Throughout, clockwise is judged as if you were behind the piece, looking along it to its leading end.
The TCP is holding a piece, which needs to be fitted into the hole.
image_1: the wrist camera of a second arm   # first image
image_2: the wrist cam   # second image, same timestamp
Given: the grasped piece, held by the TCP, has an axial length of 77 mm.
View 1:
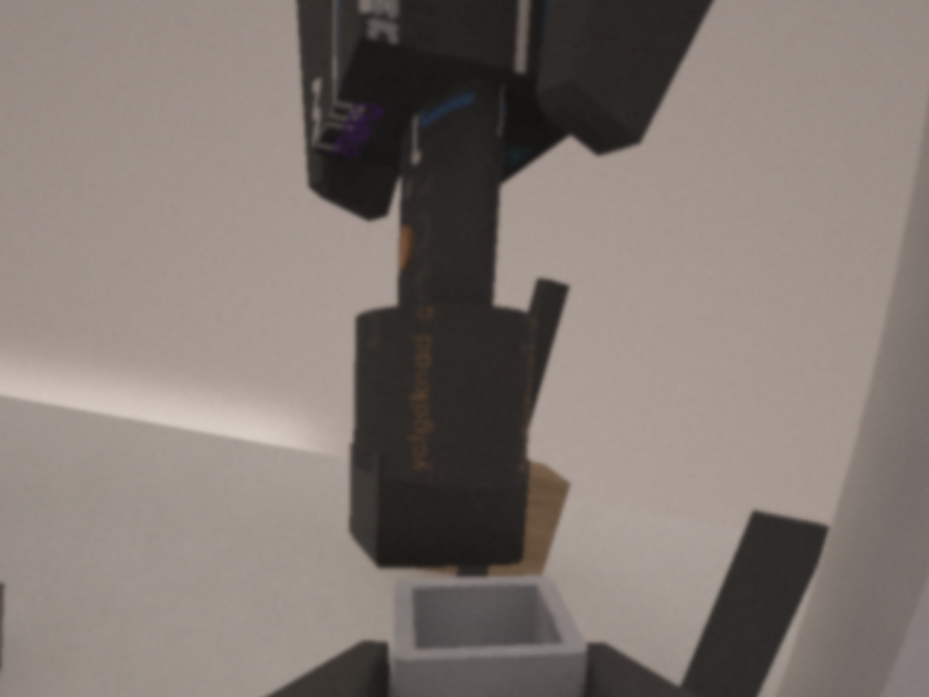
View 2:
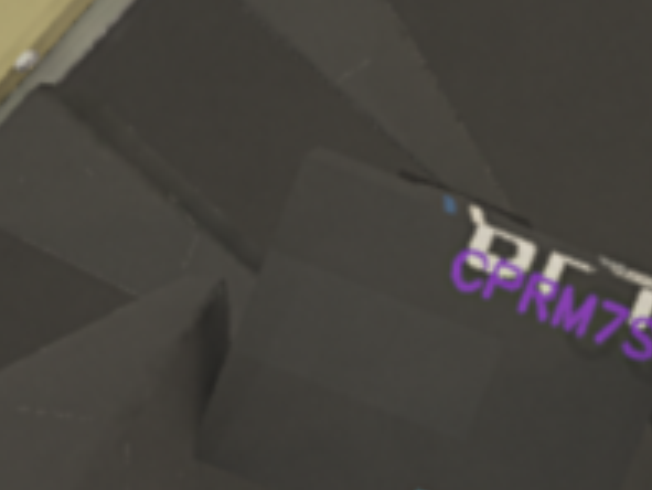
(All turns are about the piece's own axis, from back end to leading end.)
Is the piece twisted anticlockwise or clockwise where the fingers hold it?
clockwise
